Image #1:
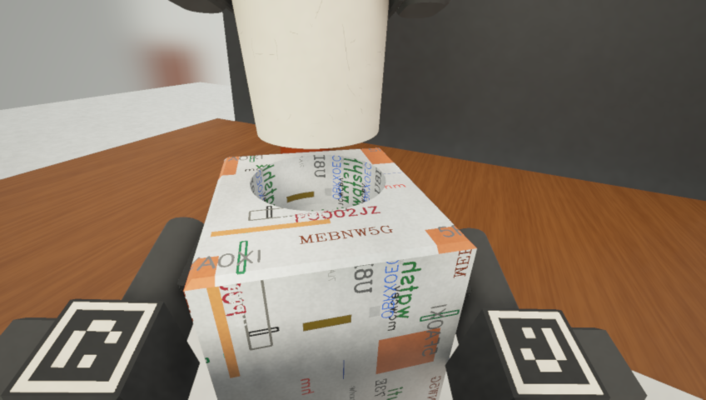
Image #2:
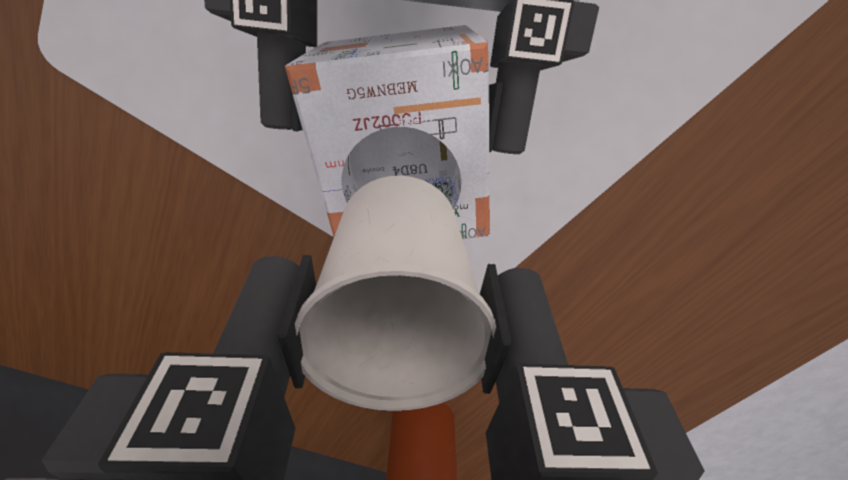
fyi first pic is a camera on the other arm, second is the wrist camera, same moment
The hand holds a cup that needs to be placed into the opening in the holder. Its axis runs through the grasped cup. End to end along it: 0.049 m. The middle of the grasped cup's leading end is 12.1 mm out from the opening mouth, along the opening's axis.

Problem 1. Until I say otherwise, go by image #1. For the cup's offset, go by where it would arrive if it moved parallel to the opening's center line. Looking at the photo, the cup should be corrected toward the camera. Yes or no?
Yes

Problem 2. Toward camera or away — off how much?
8.7 mm away from the camera.

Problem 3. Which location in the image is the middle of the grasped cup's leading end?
(318,129)

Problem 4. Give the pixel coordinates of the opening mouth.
(319,177)

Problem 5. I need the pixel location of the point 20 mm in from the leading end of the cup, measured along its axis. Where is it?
(315,56)

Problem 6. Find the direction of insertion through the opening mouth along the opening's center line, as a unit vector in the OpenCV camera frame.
[-0.02, 0.88, 0.47]

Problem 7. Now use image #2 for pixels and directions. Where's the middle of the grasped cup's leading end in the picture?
(399,228)

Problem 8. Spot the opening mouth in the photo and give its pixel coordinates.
(401,186)

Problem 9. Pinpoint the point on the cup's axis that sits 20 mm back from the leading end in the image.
(398,266)

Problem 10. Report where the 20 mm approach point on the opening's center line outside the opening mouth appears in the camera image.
(399,216)

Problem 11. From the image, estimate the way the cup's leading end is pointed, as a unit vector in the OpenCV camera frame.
[-0.04, -0.56, 0.83]

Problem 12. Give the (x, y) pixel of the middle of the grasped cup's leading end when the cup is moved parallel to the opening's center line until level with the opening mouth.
(400,209)

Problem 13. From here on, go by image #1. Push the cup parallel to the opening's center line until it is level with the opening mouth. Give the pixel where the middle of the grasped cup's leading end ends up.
(320,166)

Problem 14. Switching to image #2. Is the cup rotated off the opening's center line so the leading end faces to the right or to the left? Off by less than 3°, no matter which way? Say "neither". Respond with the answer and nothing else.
neither
